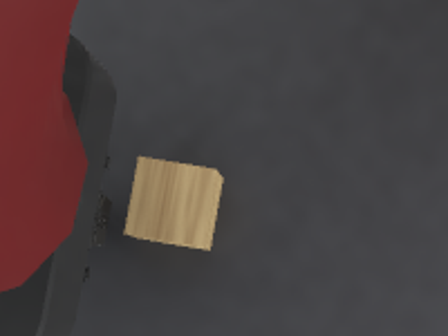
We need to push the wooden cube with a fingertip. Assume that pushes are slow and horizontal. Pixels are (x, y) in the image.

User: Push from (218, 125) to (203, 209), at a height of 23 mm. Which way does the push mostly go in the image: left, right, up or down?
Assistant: down

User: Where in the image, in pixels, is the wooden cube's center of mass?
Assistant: (175, 204)

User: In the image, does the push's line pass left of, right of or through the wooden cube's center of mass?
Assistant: Right of it

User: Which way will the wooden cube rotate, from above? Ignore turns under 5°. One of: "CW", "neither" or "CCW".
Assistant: CW
